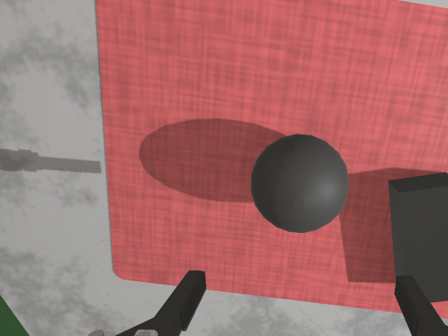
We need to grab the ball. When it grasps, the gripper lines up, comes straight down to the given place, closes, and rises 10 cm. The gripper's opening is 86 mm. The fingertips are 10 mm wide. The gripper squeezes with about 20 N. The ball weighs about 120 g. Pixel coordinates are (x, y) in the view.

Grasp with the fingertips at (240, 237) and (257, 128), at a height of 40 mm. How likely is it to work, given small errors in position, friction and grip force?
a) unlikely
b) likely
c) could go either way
a
